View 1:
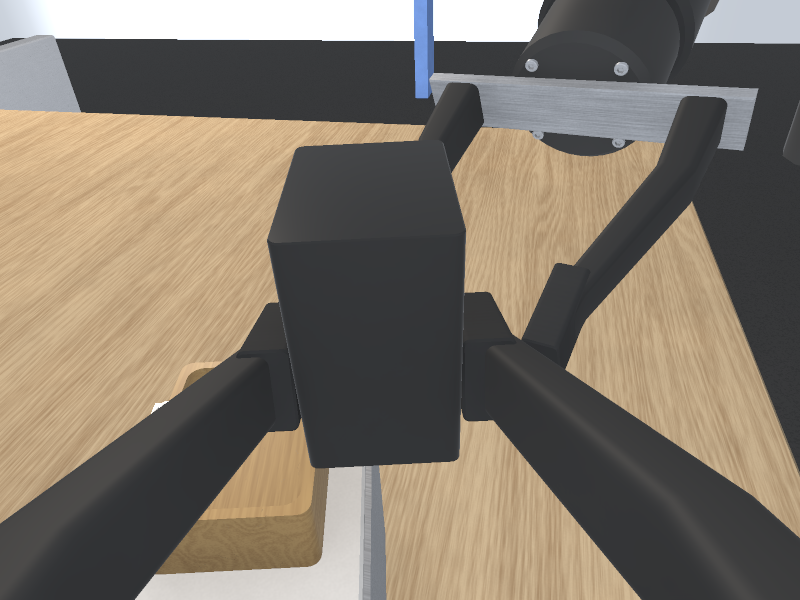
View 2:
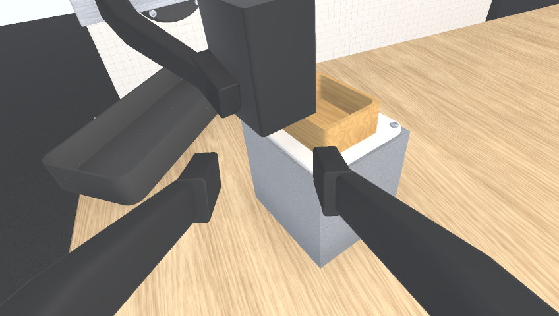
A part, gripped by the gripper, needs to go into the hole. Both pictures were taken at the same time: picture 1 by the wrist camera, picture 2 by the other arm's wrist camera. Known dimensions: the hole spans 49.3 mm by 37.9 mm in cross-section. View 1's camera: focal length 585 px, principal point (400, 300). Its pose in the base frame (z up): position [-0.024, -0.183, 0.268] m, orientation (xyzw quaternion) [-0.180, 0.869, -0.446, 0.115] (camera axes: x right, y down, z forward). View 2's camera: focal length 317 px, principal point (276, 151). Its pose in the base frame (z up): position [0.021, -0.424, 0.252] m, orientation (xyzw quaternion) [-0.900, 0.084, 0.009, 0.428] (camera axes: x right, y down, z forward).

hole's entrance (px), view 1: (238, 427)
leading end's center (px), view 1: (384, 394)
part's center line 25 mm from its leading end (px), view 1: (378, 315)
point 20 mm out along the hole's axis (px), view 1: (221, 371)
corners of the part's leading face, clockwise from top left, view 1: (324, 341), (442, 335), (460, 462), (309, 469)
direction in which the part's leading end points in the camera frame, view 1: [0.04, 0.82, 0.58]
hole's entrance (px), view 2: (322, 97)
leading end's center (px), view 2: (266, 106)
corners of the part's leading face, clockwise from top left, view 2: (219, 101), (269, 81), (318, 112), (262, 138)
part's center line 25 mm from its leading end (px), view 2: (260, 62)
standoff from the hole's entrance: 9.7 mm
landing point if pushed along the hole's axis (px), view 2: (268, 121)
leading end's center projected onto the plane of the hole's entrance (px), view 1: (386, 420)
